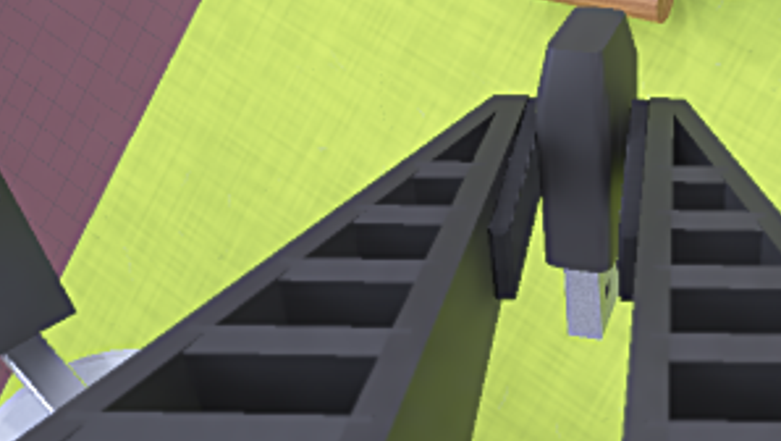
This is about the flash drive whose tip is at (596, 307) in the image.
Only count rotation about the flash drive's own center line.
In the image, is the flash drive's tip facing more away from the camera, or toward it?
away
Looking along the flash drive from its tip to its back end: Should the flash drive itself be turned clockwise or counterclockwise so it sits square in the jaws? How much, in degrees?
clockwise, 10°
